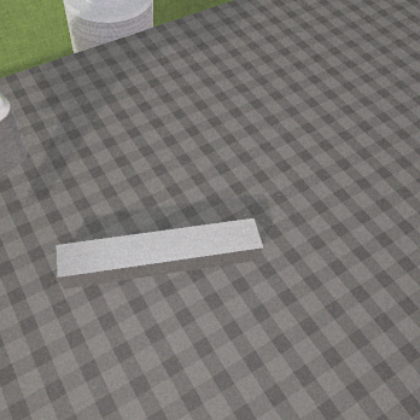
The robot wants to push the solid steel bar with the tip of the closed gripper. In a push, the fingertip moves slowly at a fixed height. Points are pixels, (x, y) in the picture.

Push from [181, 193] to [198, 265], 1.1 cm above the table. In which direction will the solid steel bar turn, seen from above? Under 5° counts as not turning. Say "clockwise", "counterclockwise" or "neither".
clockwise
